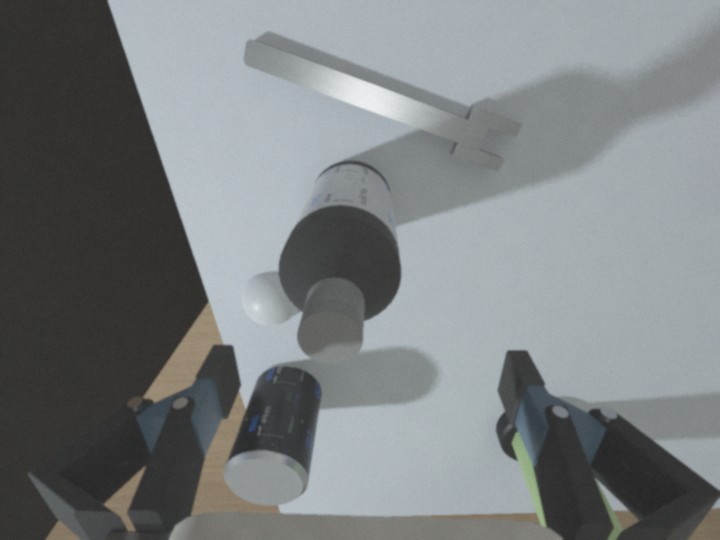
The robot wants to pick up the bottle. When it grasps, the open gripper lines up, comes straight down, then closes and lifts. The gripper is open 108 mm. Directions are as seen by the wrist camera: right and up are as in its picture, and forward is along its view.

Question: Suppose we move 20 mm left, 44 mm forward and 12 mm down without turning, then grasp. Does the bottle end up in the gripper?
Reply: No.

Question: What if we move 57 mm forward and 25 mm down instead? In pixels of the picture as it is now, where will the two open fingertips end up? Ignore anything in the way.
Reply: (270, 385) and (463, 389)

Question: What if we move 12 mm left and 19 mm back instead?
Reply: (188, 378) and (486, 385)

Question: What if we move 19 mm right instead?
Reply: (282, 365) and (546, 371)

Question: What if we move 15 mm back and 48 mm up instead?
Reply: (225, 247) and (516, 251)
